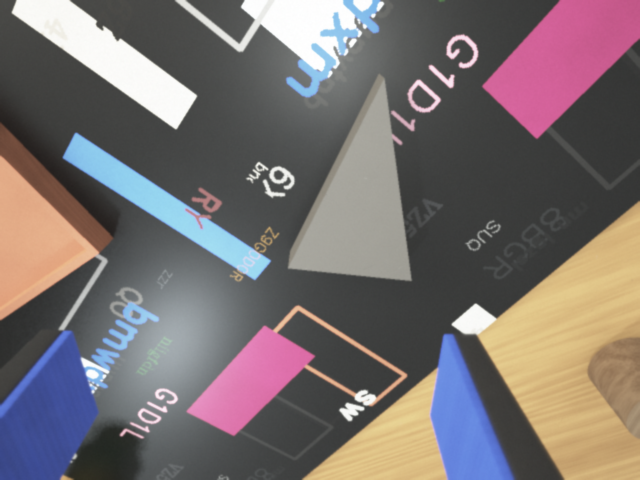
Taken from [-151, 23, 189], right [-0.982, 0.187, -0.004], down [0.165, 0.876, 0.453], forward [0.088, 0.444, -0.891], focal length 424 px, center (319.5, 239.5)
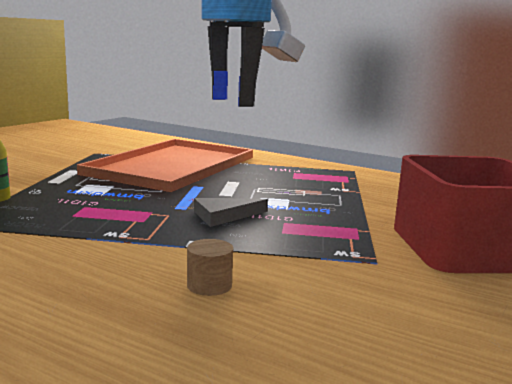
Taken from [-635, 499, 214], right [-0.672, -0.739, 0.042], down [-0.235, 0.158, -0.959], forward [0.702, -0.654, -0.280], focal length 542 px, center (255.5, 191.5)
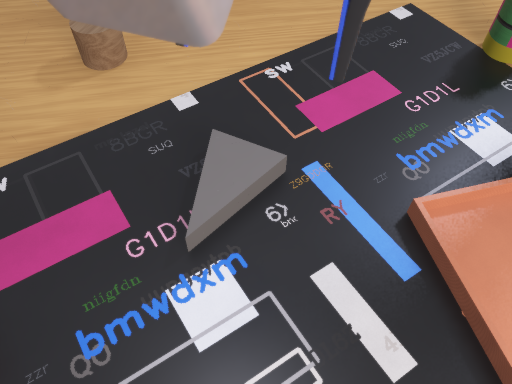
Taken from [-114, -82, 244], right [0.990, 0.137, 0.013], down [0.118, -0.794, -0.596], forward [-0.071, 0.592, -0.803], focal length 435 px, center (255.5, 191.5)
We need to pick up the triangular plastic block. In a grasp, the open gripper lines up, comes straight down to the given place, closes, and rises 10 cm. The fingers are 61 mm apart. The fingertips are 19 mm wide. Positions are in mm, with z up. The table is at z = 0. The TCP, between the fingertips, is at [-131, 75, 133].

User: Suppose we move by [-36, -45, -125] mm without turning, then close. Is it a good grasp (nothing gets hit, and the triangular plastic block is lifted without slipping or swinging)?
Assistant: No.
